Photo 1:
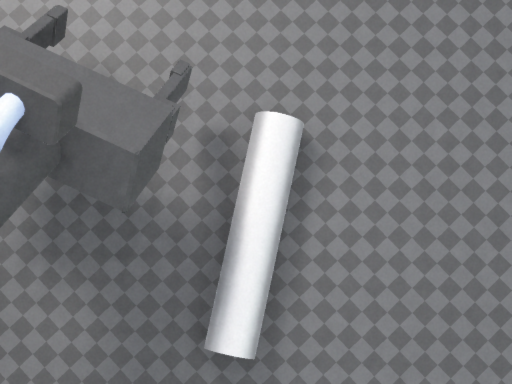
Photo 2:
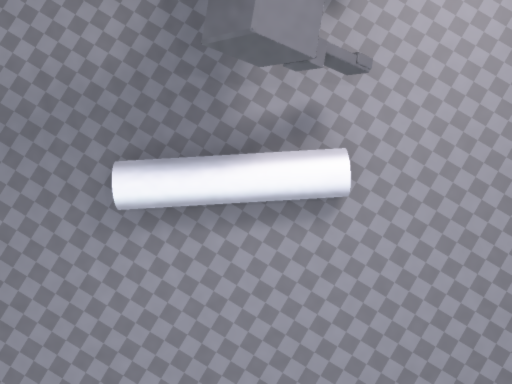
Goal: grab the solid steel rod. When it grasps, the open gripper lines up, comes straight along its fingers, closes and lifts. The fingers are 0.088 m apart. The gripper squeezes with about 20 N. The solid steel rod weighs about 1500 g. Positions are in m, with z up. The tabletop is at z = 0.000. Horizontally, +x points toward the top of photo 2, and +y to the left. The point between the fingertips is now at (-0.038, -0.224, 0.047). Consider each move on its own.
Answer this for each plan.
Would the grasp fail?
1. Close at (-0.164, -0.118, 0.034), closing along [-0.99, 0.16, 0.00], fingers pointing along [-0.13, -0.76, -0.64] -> Yes.
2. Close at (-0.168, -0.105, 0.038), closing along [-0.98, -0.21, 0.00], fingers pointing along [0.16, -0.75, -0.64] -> Yes.
